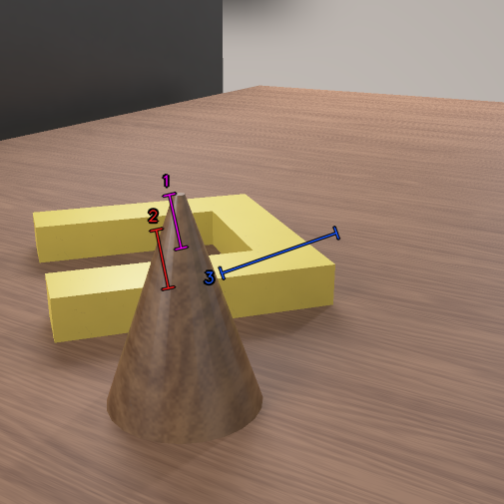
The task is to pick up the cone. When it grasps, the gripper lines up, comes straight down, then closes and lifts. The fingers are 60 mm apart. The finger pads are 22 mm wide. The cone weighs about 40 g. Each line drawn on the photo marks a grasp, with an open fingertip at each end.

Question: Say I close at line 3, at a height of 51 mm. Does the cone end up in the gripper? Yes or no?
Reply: No
